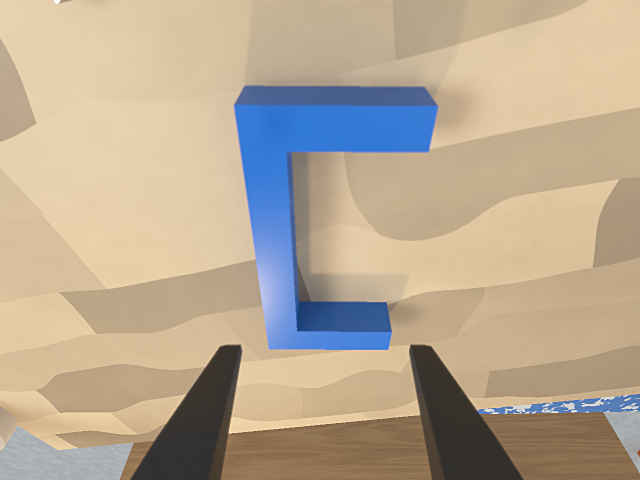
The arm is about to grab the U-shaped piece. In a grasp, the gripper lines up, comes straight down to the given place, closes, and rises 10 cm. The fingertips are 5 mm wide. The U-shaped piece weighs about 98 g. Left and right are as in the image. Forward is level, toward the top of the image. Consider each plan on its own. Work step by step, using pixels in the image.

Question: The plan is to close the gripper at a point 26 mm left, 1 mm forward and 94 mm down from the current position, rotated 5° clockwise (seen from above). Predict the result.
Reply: Open fingertips: (223, 202) and (334, 210)
Their height above the table: -21 mm
Way in: a finger hits the table at (344, 235).
Answer: A finger hits the table on the way in.

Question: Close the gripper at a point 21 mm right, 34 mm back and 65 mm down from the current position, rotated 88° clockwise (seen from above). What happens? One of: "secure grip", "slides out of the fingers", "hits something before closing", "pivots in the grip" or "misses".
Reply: Open fingertips: (361, 242) and (359, 320)
Their height above the table: 8 mm
Way in: a finger hits the U-shaped piece at (364, 340).
Answer: hits something before closing

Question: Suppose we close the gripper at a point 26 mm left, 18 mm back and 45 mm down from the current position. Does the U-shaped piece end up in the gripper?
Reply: Open fingertips: (211, 292) and (337, 292)
Their height above the table: 28 mm
Way in: clear.
Between the pads: nothing. They close 5 mm short of it.
Answer: No.
